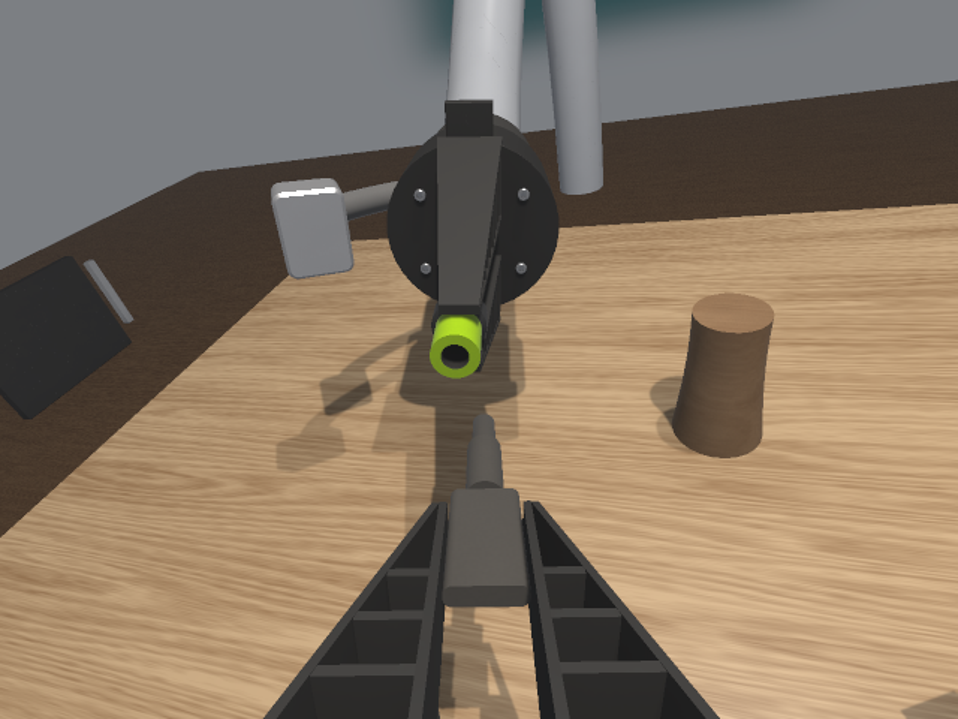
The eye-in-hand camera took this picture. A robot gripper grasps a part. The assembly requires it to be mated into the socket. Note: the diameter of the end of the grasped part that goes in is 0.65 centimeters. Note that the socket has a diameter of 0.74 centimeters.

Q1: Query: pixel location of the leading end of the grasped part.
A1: [483, 423]
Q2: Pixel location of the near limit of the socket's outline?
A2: [455, 345]
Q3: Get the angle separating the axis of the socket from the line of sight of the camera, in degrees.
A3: 32°
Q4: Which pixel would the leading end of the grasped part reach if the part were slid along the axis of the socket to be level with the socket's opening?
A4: [483, 418]
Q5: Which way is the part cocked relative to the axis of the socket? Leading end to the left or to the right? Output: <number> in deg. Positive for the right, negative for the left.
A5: -1
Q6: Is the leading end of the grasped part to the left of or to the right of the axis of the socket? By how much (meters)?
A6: right, 0.0097 m
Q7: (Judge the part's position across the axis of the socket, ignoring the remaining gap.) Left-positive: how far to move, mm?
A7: 9.7 mm
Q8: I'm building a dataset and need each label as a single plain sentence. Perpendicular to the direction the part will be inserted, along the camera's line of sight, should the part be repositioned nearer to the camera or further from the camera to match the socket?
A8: It should be repositioned nearer to the camera.
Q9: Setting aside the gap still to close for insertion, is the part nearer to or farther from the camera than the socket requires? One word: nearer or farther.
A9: farther
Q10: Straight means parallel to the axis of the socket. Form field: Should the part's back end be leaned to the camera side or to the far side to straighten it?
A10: The back end should be leaned 11° to the far side.
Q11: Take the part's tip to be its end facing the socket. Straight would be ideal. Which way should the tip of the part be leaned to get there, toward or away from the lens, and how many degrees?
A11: Toward the lens, 11°
